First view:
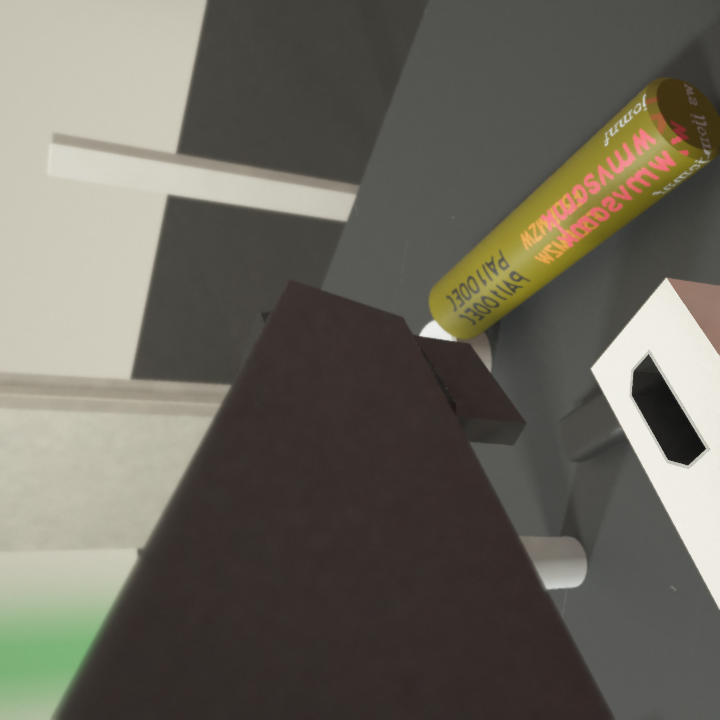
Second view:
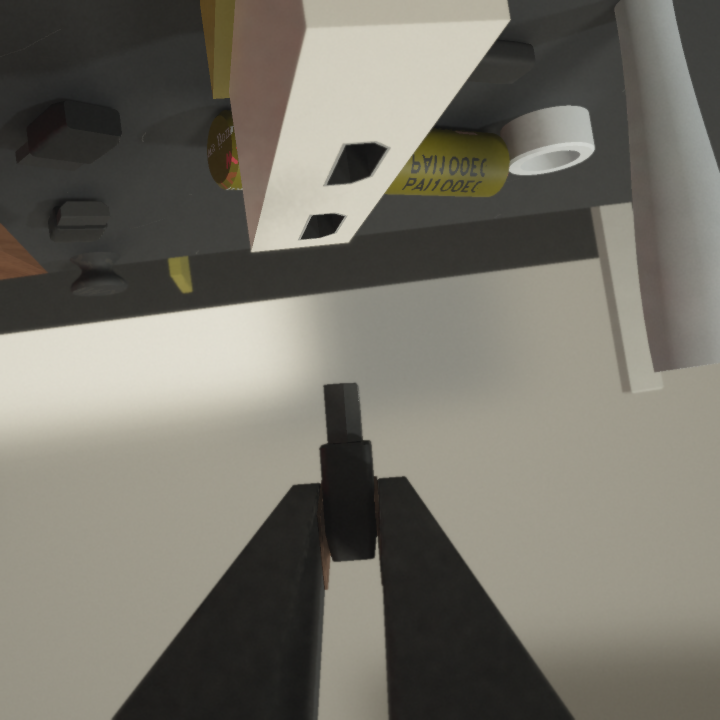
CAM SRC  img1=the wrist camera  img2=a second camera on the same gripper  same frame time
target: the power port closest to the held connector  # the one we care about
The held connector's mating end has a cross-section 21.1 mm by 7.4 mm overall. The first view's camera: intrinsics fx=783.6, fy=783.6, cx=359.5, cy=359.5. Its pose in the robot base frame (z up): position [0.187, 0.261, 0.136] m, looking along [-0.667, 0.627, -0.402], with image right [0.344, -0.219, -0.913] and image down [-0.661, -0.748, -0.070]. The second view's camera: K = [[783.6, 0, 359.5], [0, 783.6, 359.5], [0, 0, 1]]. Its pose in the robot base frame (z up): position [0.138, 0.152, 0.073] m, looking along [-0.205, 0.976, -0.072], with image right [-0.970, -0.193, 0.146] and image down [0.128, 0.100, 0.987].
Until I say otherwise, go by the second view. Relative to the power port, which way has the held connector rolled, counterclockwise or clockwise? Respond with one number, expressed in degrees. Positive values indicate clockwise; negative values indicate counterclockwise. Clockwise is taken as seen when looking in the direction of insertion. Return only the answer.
-13

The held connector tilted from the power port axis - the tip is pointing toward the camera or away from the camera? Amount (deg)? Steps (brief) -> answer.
Tip at (342, 385)
30 mm back along its center line: (352, 515)
If it were straight, that would be at (360, 513)
The difference has a component of 0.2 px toward the camera
At about 0.53 px/mm, that's 0.2 / 0.53 = 0.4 mm
Its back end leans asin(0.4 / 30) = 1° that way, so its tip points away from the camera
Final answer: 1° away

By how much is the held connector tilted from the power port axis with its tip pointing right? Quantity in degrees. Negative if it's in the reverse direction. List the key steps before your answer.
Tip at (342, 385)
30 mm back along its center line: (352, 515)
If it were straight, that would be at (360, 513)
The difference has a component of 8.9 px left
At about 4.33 px/mm, that's 8.9 / 4.33 = 2.1 mm
Its back end leans asin(2.1 / 30) = 4° that way, so its tip points right
Final answer: 4

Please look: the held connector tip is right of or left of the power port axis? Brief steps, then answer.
Tip at (342, 385), power port at (322, 226)
Gap along the axis ≈ 38.0 mm
Pushed straight in, it lands at (319, 226)
Its miss has a component of 3.6 px left
Scale that way ≈ 4.22 px/mm
Offset = 3.6 / 4.22 = 0.9 mm
Final answer: left
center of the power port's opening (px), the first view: (662, 413)
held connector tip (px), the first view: (487, 399)
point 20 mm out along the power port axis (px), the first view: (574, 408)
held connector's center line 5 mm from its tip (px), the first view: (462, 396)
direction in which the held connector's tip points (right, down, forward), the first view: [0.89, 0.12, 0.45]
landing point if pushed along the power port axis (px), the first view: (664, 409)

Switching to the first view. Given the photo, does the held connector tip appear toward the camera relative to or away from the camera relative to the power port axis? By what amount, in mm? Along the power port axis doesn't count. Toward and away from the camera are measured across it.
0.5 mm toward
